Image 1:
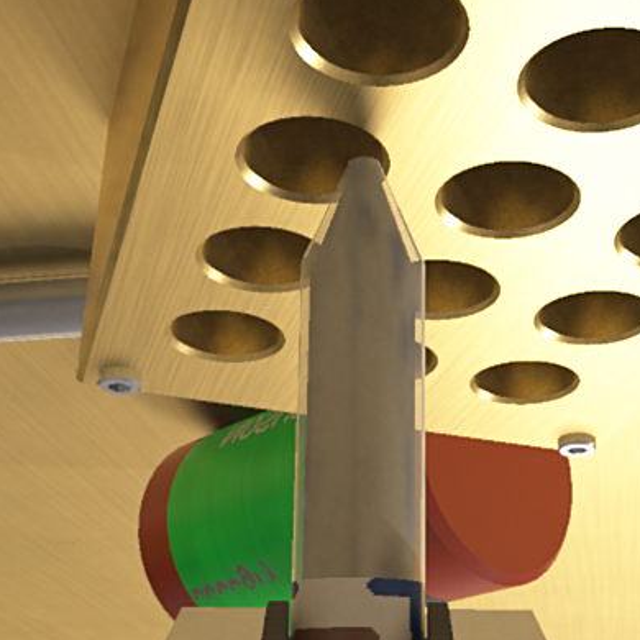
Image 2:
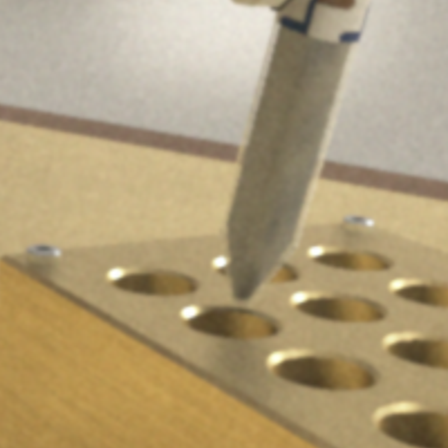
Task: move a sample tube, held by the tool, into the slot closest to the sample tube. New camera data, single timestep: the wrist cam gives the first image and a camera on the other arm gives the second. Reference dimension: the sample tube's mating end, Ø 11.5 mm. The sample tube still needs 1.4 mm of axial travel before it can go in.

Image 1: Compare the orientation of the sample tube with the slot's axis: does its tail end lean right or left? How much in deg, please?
right, 1°
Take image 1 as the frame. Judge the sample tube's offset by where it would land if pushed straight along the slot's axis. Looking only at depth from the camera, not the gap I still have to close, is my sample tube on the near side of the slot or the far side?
It's on the near side.
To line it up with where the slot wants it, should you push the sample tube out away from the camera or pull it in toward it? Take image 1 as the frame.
Push out
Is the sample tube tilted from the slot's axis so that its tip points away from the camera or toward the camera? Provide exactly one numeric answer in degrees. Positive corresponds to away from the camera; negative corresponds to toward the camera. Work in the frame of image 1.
-10
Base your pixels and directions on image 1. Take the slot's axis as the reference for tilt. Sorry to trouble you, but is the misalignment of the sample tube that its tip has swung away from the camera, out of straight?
No
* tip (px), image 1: (364, 163)
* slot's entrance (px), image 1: (313, 162)
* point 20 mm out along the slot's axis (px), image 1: (304, 348)
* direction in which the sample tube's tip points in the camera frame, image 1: [0.00, -0.97, 0.26]
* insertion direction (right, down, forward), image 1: [0.00, -0.91, 0.42]
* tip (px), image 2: (239, 301)
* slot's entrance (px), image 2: (231, 321)
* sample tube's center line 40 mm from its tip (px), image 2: (317, 26)
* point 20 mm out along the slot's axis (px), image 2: (247, 183)
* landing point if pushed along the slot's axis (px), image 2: (238, 311)
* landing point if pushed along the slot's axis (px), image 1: (364, 150)
